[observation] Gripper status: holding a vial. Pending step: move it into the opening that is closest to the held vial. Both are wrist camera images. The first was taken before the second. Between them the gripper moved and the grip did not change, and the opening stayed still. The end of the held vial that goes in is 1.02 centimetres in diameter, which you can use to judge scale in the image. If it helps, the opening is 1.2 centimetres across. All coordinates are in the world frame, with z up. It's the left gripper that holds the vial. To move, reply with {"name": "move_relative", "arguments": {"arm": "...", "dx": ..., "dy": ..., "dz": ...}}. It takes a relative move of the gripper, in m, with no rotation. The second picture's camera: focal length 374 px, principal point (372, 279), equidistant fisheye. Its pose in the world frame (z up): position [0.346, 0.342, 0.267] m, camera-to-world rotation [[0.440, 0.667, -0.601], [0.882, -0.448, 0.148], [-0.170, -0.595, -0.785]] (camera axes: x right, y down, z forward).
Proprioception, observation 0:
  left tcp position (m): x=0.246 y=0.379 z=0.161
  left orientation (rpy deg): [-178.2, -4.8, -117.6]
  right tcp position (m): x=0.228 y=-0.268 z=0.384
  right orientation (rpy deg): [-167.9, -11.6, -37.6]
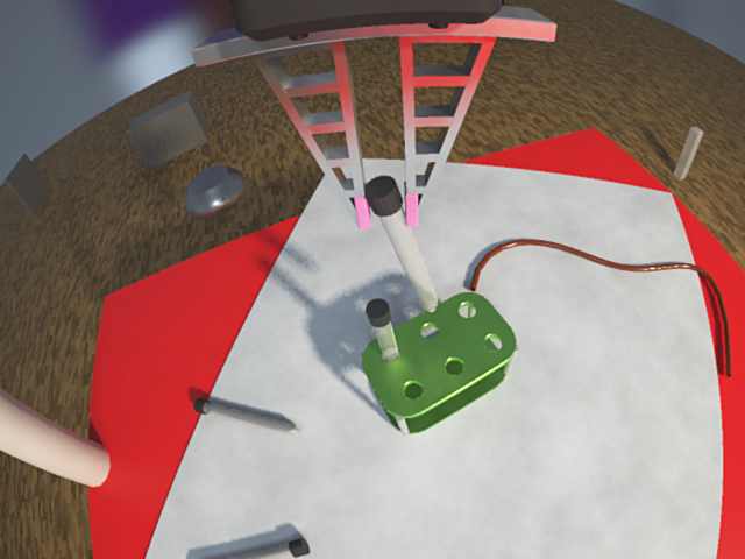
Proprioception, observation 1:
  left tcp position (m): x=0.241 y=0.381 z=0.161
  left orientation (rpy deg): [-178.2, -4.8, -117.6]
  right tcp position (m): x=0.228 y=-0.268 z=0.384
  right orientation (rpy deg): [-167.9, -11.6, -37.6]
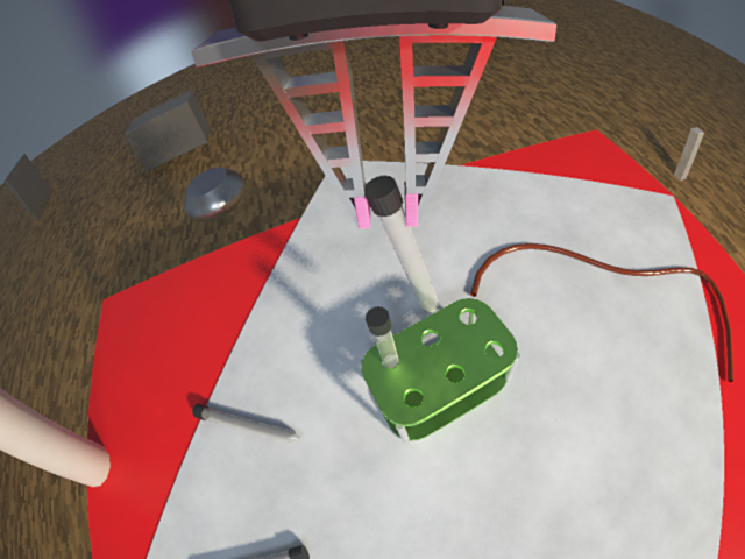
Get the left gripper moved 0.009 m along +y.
{"name": "move_relative", "arguments": {"arm": "left", "dx": 0.000, "dy": 0.009, "dz": 0.000}}
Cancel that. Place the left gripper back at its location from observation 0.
{"name": "move_relative", "arguments": {"arm": "left", "dx": 0.005, "dy": -0.002, "dz": 0.000}}
